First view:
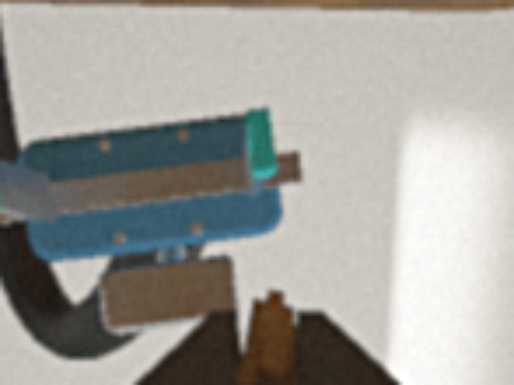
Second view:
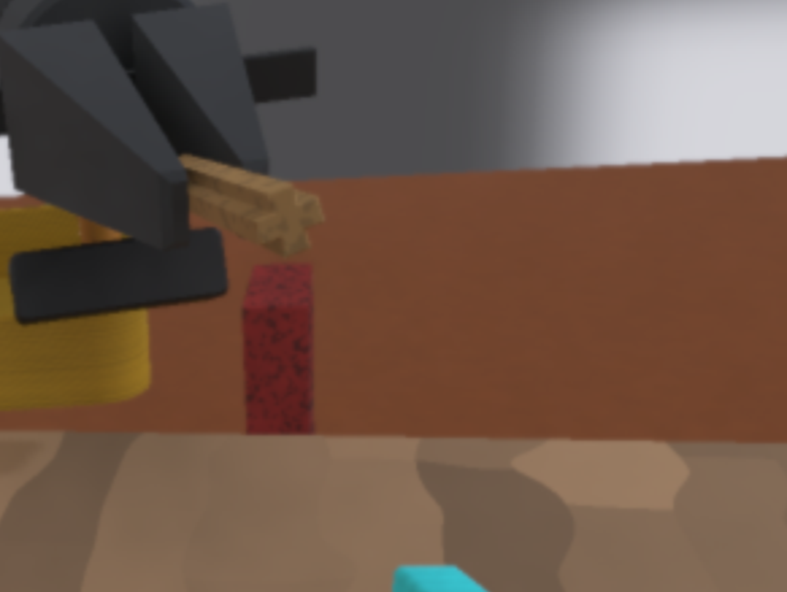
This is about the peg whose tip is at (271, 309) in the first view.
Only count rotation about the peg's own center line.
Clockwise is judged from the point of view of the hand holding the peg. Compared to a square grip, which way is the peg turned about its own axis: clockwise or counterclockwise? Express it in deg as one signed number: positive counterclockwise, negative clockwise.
-13
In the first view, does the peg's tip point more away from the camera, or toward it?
Away
